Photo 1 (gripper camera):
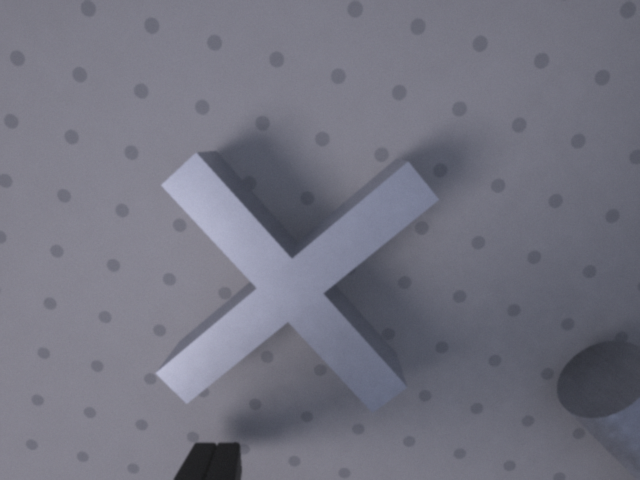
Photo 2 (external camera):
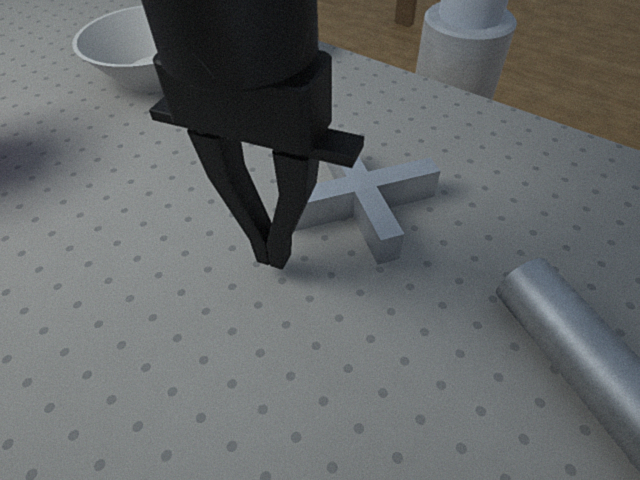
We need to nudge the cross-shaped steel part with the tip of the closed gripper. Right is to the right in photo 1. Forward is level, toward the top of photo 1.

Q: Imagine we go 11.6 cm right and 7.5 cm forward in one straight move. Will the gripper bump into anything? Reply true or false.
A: true
